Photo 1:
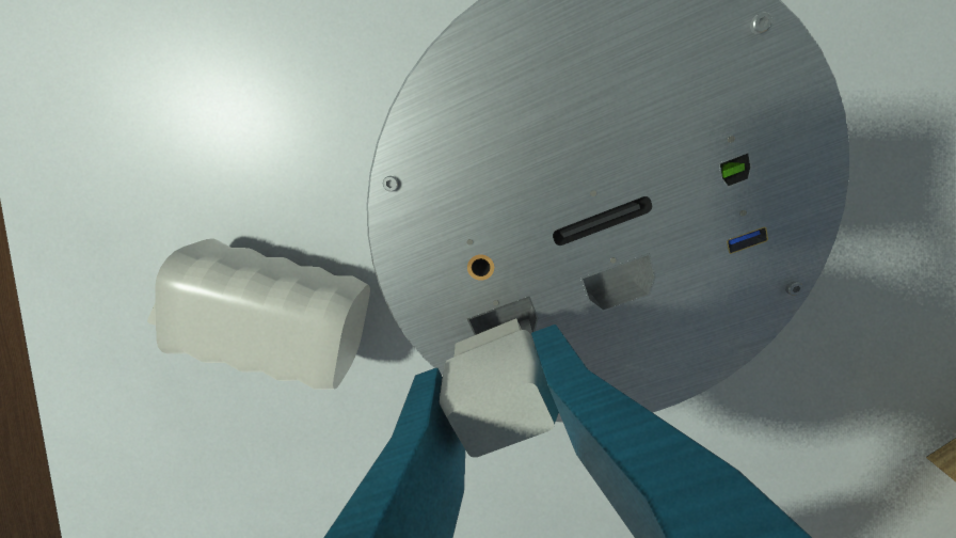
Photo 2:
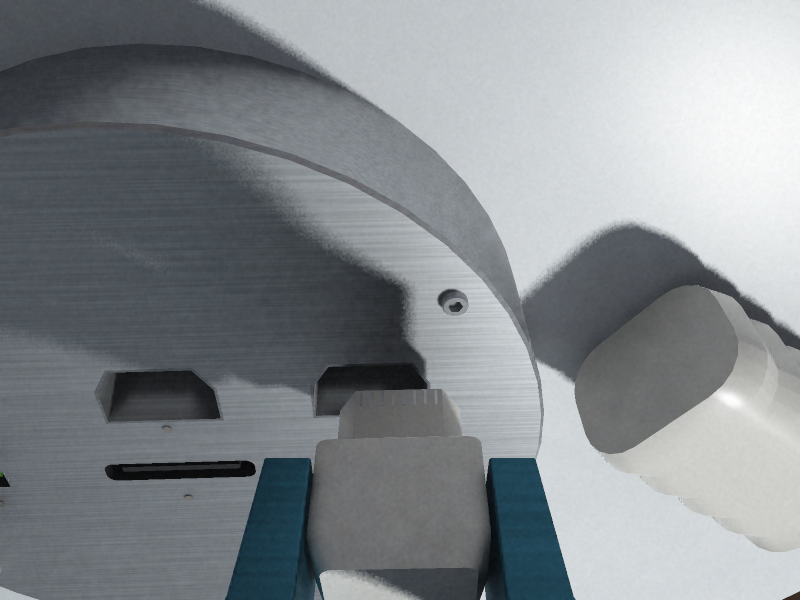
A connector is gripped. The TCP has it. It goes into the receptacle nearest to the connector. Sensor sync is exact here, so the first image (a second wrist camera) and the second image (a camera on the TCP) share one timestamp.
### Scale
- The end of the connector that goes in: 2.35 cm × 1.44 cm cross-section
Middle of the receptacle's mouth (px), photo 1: (505, 325)
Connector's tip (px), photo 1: (493, 347)
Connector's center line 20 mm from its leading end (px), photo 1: (497, 381)
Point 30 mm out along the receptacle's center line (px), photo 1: (511, 374)
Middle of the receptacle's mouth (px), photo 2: (370, 390)
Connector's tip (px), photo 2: (400, 413)
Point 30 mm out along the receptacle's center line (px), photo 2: (371, 515)
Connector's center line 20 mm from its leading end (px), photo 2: (400, 501)
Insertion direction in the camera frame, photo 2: [-0.04, -0.64, 0.77]
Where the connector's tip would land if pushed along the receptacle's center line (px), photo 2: (398, 382)
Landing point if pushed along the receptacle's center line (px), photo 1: (493, 335)
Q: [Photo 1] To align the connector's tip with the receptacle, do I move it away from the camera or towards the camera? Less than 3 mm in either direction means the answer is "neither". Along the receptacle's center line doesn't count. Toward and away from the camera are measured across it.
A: Towards
